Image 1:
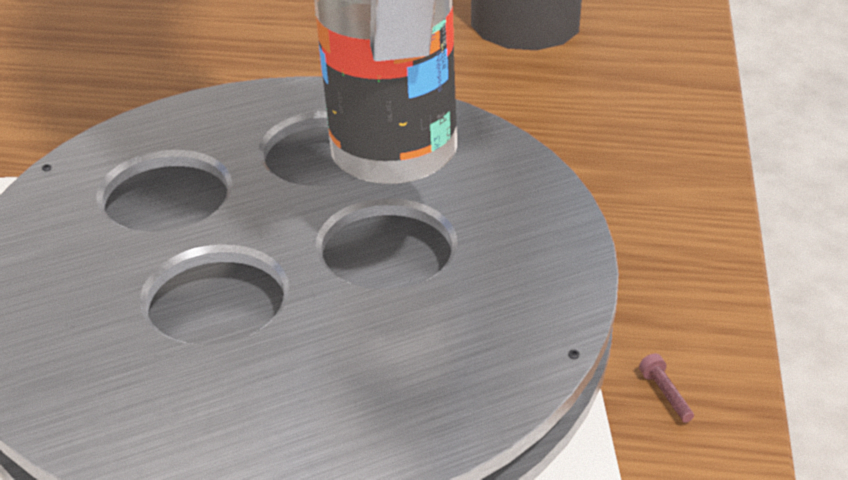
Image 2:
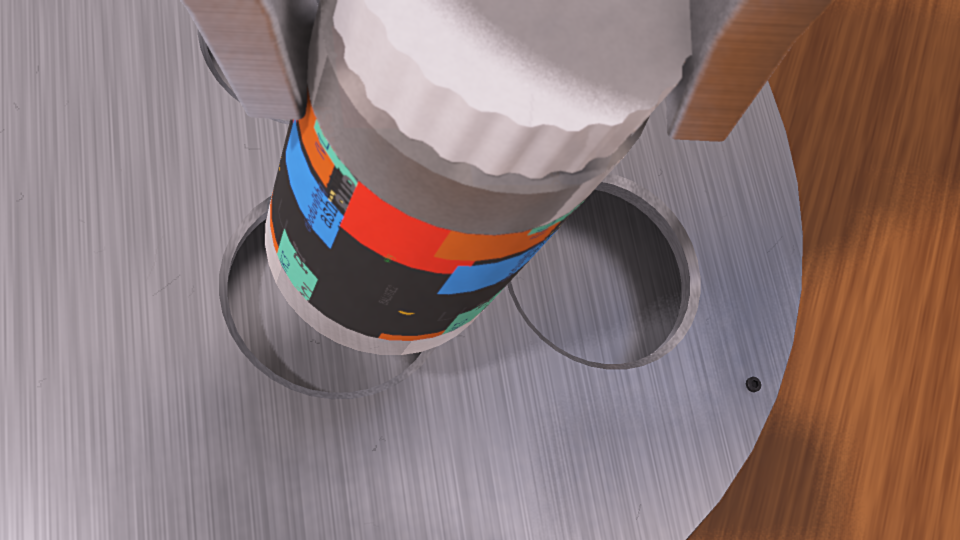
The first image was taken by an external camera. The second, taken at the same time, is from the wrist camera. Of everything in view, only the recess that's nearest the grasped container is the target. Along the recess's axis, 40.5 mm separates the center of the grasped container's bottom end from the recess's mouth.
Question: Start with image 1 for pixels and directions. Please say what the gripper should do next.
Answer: Tilt the grasped container's top 2.2° right, pivoting on its leading end. Shift the grasped container 4 mm left and 5 mm closer to the camera. Then guide it straight in.
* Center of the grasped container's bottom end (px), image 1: (394, 149)
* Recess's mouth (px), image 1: (386, 241)
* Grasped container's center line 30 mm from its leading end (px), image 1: (389, 80)
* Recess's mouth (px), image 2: (338, 285)
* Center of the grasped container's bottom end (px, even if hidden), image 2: (383, 245)
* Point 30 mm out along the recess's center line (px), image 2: (357, 239)
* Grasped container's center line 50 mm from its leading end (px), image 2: (451, 119)
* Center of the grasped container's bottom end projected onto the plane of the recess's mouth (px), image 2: (353, 306)
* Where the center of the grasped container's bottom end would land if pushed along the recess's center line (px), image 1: (396, 233)

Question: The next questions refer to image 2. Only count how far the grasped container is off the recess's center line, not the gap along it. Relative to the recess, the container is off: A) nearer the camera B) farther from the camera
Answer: A

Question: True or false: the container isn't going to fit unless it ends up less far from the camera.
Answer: False

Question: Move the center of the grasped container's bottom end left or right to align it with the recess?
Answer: Left
